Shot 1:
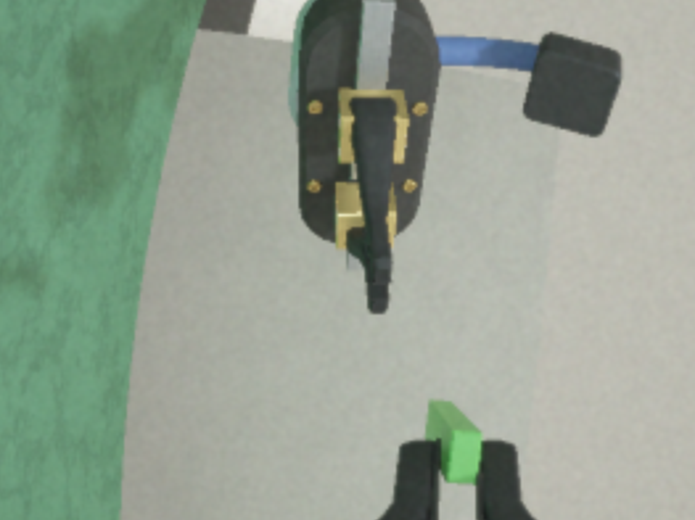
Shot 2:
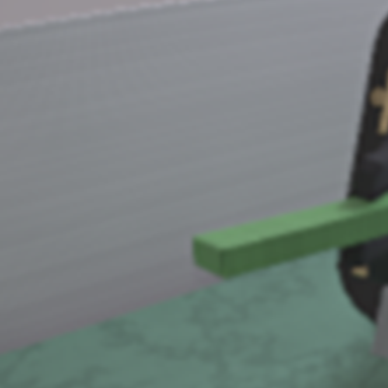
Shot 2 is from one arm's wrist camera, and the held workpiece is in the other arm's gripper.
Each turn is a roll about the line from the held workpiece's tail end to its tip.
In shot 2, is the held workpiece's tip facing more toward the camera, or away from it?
Toward

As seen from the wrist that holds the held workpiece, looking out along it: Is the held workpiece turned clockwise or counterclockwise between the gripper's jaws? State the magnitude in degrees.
Clockwise, 7°
